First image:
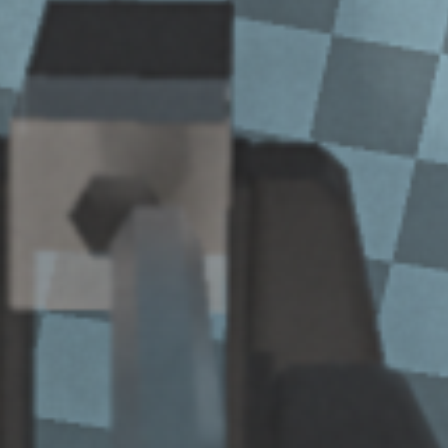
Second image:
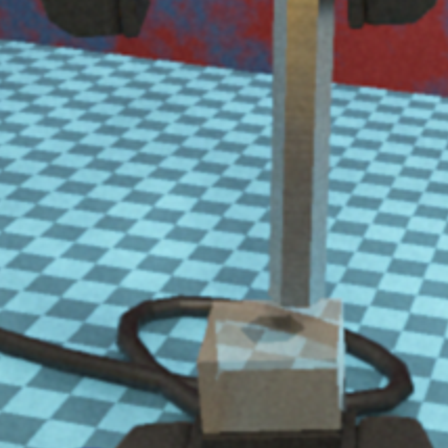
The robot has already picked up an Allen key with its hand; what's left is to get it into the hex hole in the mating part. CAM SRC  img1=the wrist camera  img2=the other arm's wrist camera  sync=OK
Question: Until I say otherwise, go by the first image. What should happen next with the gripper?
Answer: Swing the Allen key's back end 3° left and 5° away from the camera, pivoting on its leading end. Shift the Allen key 2.5 mm left. Then slide it straight in.
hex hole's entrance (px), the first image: (117, 216)
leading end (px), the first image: (156, 243)
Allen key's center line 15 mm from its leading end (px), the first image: (161, 335)
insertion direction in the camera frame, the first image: [0.01, -0.19, 0.98]
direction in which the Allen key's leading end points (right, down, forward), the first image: [-0.06, -0.10, 0.99]
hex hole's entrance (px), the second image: (272, 328)
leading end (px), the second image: (296, 299)
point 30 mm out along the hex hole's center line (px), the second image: (253, 30)
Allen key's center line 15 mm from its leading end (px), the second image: (300, 149)
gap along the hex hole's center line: 3.2 mm
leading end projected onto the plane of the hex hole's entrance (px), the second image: (298, 329)
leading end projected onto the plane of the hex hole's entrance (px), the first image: (159, 221)

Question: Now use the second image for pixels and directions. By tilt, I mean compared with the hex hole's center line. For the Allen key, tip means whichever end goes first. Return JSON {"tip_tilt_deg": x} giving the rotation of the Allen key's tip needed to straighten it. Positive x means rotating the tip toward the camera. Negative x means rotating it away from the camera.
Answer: {"tip_tilt_deg": -5}

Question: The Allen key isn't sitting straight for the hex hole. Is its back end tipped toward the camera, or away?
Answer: Away
